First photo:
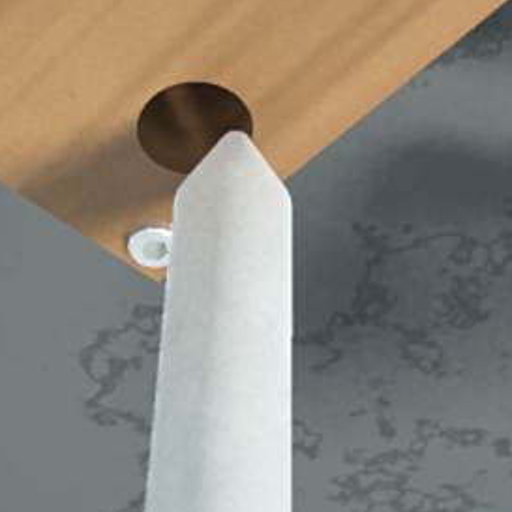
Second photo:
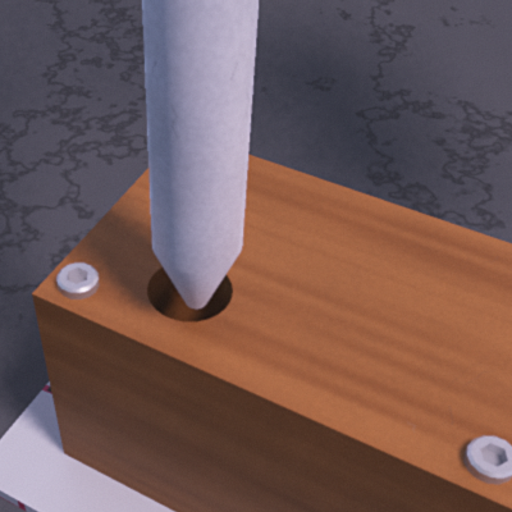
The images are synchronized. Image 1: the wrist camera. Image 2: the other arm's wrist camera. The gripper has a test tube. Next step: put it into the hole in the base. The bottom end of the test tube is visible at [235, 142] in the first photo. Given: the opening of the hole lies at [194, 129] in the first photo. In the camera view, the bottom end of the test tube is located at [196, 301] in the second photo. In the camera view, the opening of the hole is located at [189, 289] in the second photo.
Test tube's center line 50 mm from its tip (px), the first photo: [219, 478]
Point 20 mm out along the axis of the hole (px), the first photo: [196, 243]
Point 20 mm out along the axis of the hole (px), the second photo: [192, 193]
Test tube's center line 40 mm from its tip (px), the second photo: [199, 59]
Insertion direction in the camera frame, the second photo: [0.03, 0.60, 0.80]
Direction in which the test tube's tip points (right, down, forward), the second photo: [0.04, 0.65, 0.76]
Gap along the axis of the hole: 2.3 mm
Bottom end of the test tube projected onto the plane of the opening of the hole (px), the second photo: [195, 311]
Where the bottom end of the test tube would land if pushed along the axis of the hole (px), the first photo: [235, 130]

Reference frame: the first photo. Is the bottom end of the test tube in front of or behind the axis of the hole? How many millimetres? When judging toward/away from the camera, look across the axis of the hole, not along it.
Behind, 0.3 mm

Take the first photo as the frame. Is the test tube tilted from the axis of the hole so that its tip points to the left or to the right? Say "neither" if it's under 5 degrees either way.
neither

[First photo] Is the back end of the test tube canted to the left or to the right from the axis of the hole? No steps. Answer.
Left
